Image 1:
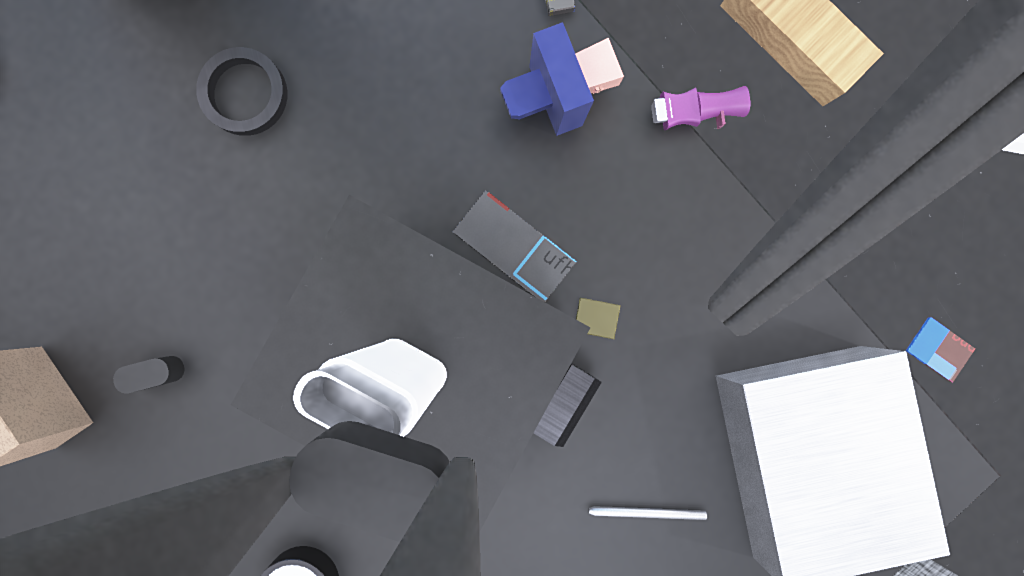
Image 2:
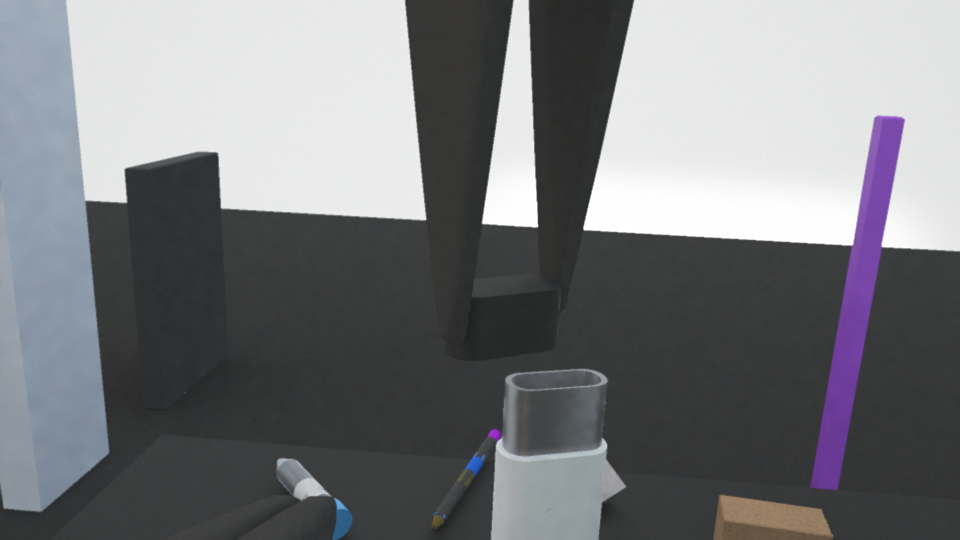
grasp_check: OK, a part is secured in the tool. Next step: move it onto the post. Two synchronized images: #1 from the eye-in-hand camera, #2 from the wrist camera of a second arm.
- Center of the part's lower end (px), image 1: (384, 466)
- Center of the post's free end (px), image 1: (347, 411)
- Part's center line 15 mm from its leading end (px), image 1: (368, 489)
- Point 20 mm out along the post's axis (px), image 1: (319, 431)
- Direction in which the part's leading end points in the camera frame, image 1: [-0.02, 0.03, 1.00]
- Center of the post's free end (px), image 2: (556, 379)
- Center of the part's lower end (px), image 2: (500, 345)
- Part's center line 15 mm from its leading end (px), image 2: (503, 287)
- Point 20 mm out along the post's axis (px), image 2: (562, 303)
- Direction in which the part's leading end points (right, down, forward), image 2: [-0.04, 0.97, 0.26]
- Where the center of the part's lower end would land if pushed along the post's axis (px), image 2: (498, 377)
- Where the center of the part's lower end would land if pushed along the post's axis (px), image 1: (392, 455)

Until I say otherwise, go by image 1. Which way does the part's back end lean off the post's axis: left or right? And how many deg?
0°

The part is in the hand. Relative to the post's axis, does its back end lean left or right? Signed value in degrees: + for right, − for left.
0

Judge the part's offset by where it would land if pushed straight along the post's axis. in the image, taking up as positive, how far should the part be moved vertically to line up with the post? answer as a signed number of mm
+10.2 mm

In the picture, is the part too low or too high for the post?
It's too low in the picture.

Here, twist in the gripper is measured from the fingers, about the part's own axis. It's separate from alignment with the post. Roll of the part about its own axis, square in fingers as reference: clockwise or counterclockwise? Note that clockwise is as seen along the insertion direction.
Clockwise

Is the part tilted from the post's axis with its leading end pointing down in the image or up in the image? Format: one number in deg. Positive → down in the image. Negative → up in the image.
0

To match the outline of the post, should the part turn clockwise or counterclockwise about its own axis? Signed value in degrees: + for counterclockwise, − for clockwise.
-11

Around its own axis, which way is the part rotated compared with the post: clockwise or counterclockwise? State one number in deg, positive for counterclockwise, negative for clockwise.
+11

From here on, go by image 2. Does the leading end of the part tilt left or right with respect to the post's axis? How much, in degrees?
0°
